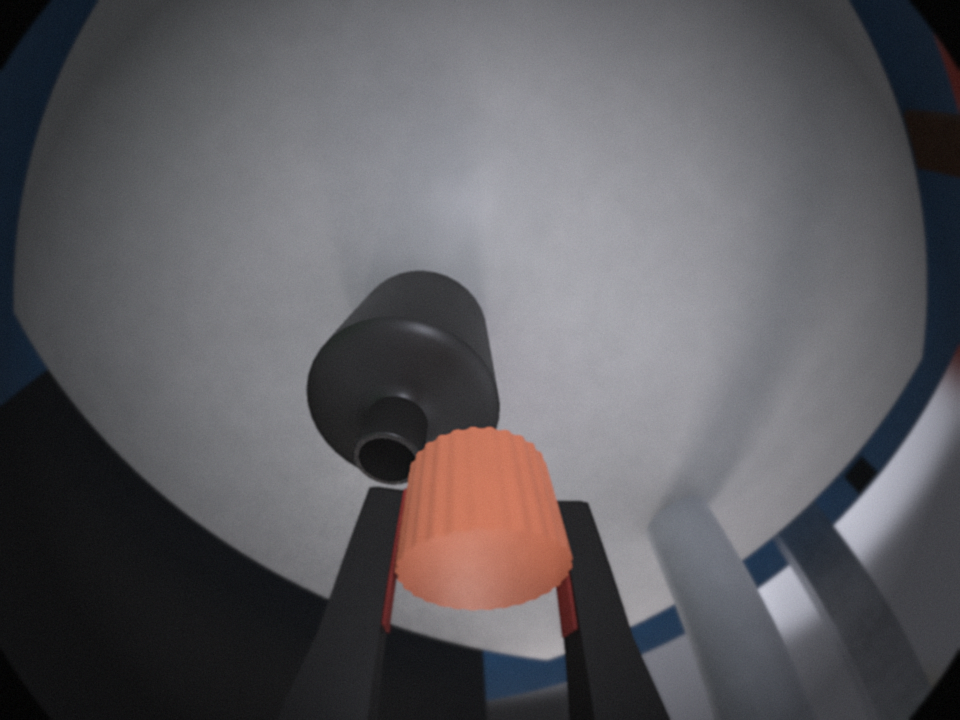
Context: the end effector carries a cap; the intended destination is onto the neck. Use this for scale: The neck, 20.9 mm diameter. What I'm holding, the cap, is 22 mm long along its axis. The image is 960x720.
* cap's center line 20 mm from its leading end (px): (483, 566)
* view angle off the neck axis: 44 degrees
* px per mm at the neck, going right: 3.4
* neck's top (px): (387, 461)
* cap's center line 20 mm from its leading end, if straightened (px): (483, 566)
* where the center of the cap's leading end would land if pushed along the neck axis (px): (474, 413)
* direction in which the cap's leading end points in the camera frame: [-0.04, -0.44, 0.90]
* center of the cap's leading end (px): (478, 481)
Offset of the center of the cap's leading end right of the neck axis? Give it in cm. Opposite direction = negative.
+2.2
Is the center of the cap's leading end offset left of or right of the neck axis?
right
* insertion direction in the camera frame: [-0.04, -0.44, 0.90]
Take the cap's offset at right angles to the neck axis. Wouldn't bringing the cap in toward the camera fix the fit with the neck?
No
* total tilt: 0 degrees
